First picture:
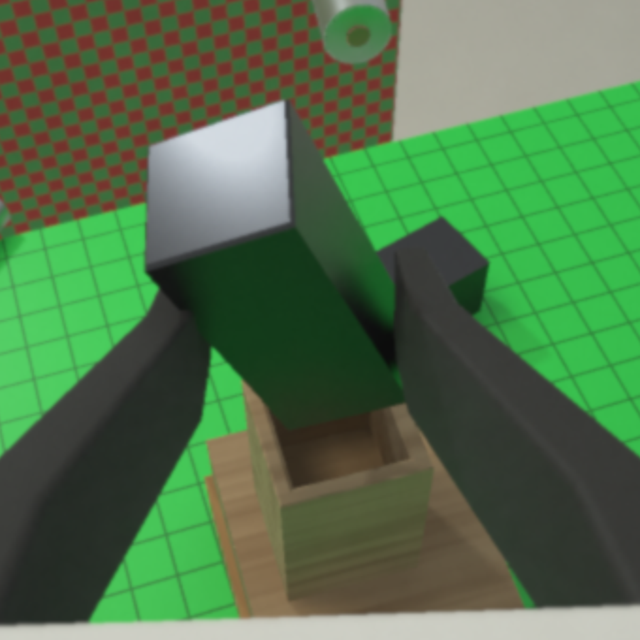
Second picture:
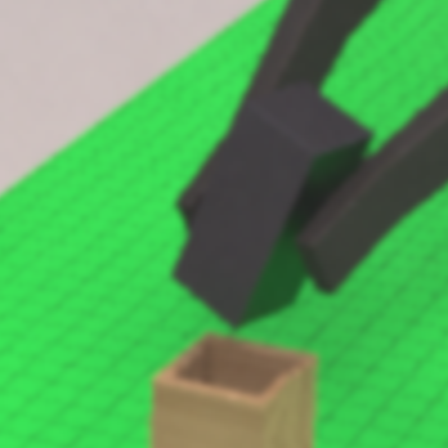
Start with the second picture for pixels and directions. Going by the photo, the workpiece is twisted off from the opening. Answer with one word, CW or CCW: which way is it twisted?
CW
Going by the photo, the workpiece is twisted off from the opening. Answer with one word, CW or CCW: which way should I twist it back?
CCW
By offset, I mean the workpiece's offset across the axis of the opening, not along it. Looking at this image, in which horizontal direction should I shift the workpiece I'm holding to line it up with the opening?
To the right.
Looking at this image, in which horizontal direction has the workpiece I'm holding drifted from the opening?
To the left.
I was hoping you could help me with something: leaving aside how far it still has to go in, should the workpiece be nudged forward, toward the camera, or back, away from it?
forward
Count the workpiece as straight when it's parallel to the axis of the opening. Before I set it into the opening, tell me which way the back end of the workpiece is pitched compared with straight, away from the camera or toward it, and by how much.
Toward the camera by 10°
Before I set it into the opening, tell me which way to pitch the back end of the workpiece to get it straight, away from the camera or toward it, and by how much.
Away from the camera by 10°
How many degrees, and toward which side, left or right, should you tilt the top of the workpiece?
19 degrees, left
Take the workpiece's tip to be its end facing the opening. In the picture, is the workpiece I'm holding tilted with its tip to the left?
Yes
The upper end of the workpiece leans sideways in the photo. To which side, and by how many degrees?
Right, 19°
